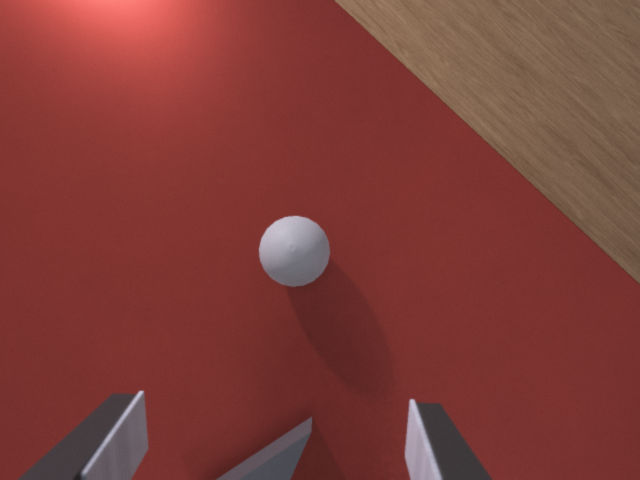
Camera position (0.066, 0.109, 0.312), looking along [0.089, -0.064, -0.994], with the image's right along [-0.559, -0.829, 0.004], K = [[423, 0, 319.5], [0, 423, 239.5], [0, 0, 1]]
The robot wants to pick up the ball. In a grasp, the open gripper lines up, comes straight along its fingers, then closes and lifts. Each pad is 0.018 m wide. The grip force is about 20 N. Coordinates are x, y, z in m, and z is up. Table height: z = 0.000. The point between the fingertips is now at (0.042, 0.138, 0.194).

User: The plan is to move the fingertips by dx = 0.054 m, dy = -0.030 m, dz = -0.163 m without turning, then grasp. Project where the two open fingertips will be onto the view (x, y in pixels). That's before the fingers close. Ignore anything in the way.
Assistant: (241, 248) and (346, 251)

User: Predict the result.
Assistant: It's held firmly, and lifts cleanly.
